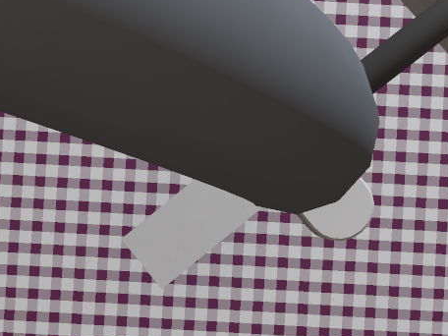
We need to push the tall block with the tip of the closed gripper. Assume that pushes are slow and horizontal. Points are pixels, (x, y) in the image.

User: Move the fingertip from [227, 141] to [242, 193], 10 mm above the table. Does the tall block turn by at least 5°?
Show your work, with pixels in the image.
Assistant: In the image, it goes mostly down.
The center of mass is at [193, 222].
The push's line passes right of the center of mass.
Pushing down, right of the center of mass, turns it clockwise.
Answer: Yes
